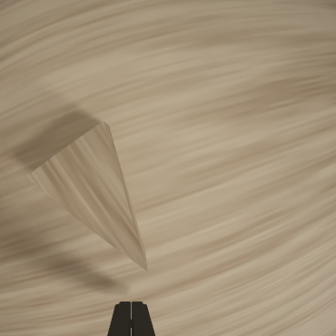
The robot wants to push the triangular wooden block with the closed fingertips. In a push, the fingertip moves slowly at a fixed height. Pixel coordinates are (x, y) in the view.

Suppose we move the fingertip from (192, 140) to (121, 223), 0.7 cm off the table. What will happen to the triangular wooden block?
It slides, and turns clockwise by about 30° (seen from above).
